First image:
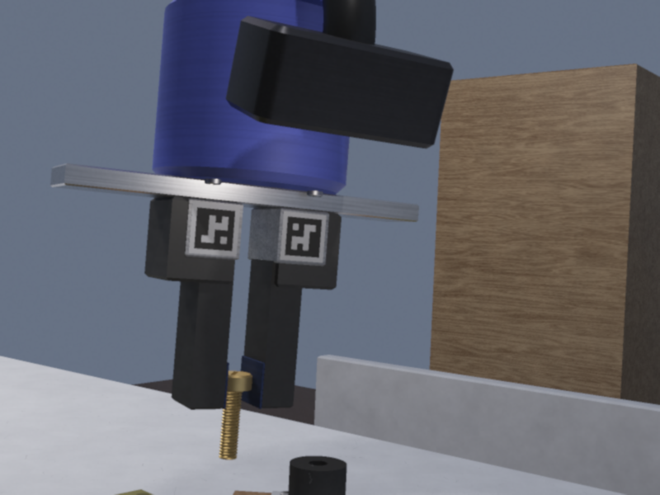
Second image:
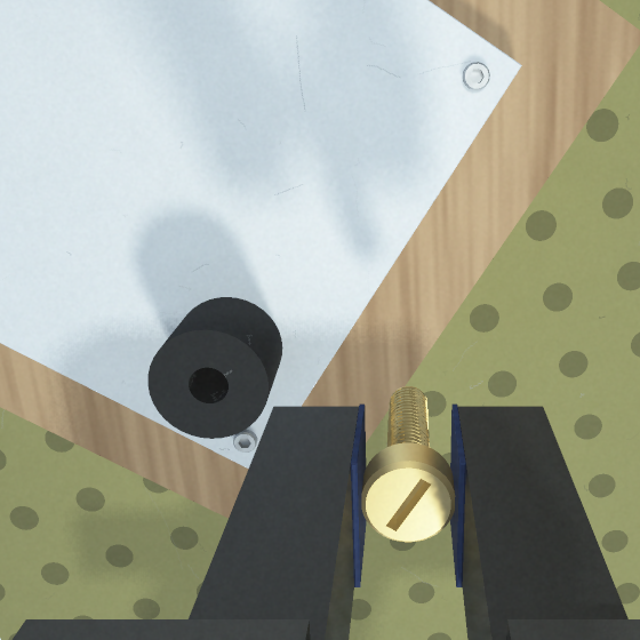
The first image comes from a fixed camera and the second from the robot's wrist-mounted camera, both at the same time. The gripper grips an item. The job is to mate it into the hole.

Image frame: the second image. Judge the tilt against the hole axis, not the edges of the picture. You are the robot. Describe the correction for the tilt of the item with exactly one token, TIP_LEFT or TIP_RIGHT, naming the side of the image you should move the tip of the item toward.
TIP_LEFT
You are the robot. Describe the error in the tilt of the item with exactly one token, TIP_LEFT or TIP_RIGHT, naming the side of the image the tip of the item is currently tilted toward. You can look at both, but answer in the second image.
TIP_RIGHT
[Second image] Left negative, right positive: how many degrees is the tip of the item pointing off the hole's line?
2°
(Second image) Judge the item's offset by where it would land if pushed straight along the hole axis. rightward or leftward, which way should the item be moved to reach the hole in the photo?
leftward
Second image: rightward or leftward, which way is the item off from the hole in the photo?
rightward
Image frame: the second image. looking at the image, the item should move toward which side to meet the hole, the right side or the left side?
the left side
